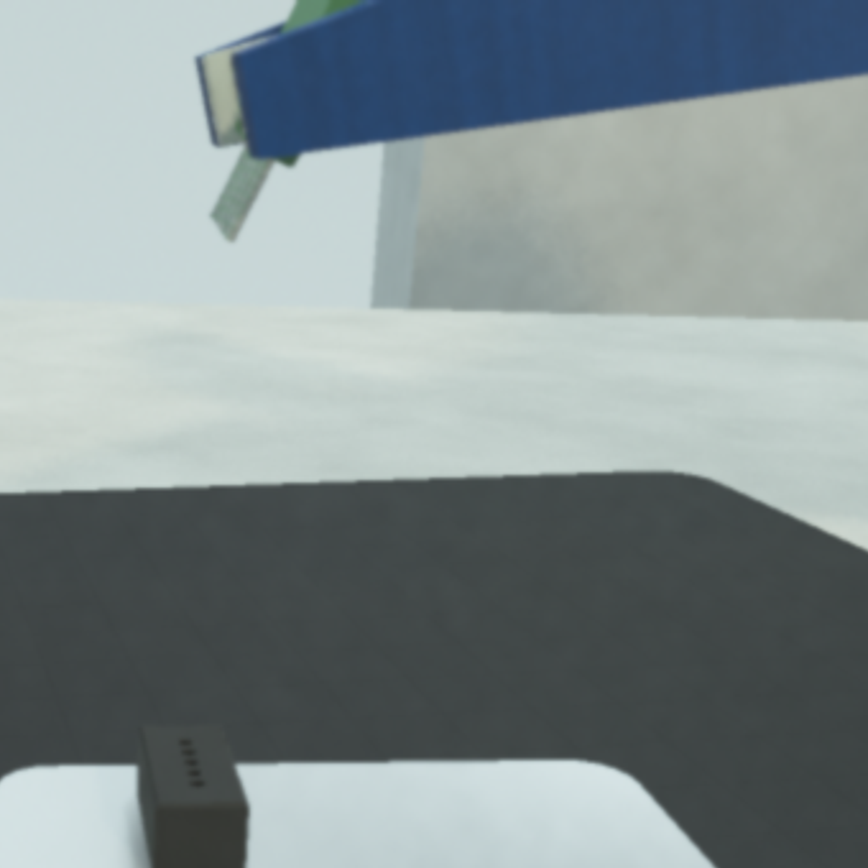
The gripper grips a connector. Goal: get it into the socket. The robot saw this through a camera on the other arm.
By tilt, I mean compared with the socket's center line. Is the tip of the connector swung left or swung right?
It's swung left.
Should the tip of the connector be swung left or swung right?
It should be swung right.
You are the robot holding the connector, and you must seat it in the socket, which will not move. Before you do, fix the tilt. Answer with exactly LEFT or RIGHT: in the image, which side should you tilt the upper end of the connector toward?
LEFT
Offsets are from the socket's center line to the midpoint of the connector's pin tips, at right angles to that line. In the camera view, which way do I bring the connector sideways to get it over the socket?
To the left
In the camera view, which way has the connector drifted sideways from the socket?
To the right
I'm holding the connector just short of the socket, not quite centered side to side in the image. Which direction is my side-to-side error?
Rightward.
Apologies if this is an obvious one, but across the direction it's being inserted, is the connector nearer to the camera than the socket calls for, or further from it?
nearer
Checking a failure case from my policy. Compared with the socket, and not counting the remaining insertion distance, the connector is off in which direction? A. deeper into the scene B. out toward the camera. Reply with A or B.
B
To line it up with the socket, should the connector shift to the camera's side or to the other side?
the other side
